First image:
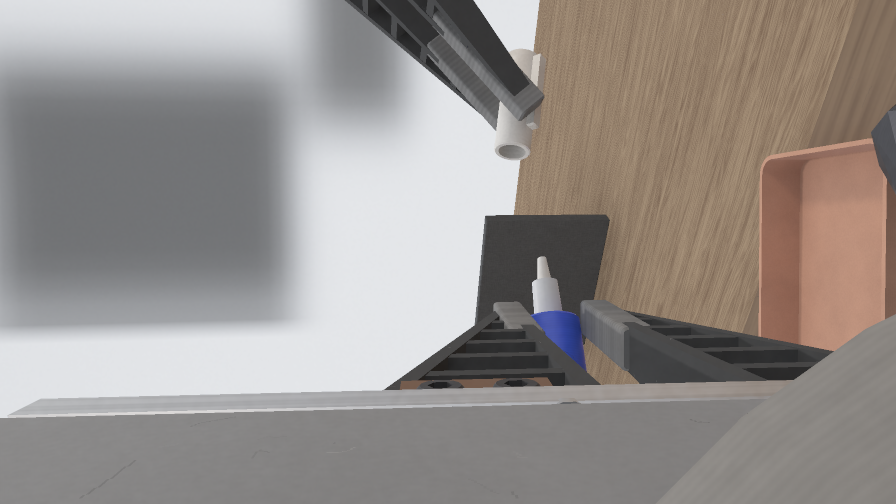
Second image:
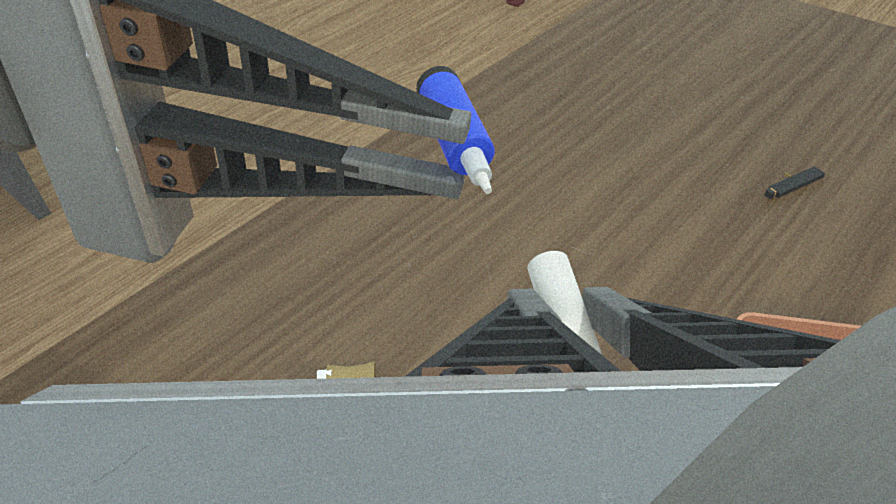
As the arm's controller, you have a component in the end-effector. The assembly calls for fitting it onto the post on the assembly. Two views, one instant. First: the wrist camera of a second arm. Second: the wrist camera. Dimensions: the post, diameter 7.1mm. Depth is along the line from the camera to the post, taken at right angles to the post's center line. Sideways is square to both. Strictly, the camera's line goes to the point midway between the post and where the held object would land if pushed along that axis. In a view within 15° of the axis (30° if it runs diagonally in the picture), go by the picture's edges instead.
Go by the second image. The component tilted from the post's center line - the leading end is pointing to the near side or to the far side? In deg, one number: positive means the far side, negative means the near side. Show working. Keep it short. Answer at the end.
Leading end at (547, 262)
10 mm back along its center line: (558, 296)
If it were straight, that would be at (562, 291)
The difference has a component of 3.6 px to the far side
At about 2.52 px/mm, that's 3.6 / 2.52 = 1.4 mm
Its rear end leans asin(1.4 / 10) = 8° that way, so its leading end points to the near side
=> -8
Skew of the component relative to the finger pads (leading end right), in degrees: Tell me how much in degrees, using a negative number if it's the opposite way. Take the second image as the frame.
-10
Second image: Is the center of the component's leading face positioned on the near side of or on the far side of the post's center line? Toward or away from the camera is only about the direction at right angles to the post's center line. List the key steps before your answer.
The second image: leading end at (547, 262), post at (488, 190)
The first image: leading end at (512, 151), post at (541, 258)
Let g be the gap along the axis, d the offset away from the second image's camera, and s the offset to the right in the second image
s ≈ 5.5 mm
In the second image it looks 22.4 mm out along the axis: 0.68 g + 0.73 d - 0.01 s = 22.4
In the first image it looks 30.7 mm out along the axis: 0.92 g - 0.23 d - 0.31 s = 30.7
Solving: g = 34.8 mm, d = -1.7 mm
=> near side
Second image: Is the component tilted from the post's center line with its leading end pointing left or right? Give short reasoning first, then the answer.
Leading end at (547, 262)
10 mm back along its center line: (558, 296)
If it were straight, that would be at (562, 291)
The difference has a component of 5.4 px left
At about 4.19 px/mm, that's 5.4 / 4.19 = 1.3 mm
Its rear end leans asin(1.3 / 10) = 7° that way, so its leading end points right
=> right
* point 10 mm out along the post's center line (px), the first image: (537, 223)
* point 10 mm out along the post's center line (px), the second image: (499, 213)
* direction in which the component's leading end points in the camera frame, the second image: [-0.19, -0.80, 0.56]
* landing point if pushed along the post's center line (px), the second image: (503, 177)
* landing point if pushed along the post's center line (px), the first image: (524, 265)
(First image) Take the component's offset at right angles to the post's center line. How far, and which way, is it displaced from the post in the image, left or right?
4.7 mm left
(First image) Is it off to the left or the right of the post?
left
